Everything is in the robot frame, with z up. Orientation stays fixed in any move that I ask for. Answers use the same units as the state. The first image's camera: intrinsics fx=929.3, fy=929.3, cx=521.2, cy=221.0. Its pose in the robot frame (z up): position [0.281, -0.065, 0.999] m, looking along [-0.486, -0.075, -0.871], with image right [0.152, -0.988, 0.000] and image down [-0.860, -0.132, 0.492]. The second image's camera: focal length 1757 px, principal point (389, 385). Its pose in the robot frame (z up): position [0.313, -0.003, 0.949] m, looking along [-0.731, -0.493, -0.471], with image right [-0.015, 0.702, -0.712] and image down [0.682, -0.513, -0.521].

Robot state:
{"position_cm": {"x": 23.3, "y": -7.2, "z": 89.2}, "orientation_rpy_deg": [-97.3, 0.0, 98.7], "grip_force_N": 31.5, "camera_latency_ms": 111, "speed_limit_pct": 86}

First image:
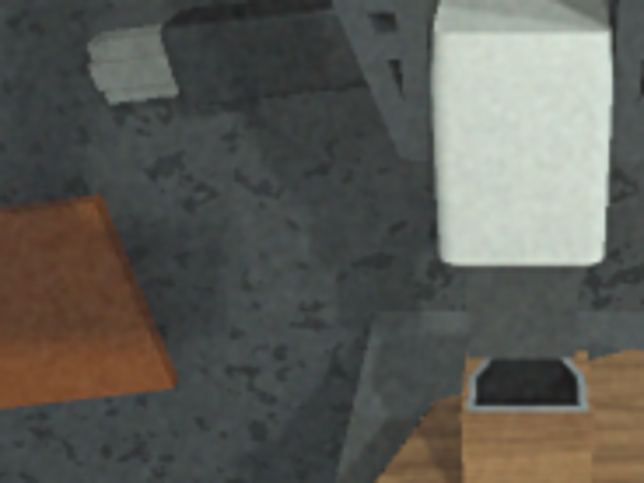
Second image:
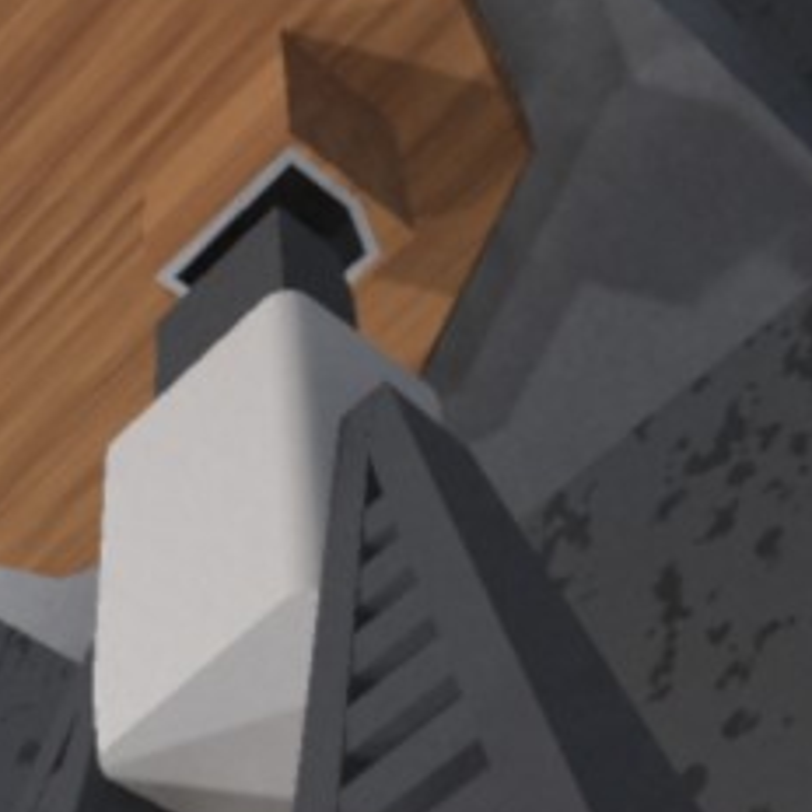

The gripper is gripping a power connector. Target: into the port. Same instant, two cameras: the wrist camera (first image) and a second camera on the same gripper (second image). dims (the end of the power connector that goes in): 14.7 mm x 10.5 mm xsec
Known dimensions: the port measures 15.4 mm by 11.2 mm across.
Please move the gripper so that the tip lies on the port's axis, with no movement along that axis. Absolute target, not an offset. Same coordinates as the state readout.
{"x": 23.3, "y": -7.3, "z": 88.9}
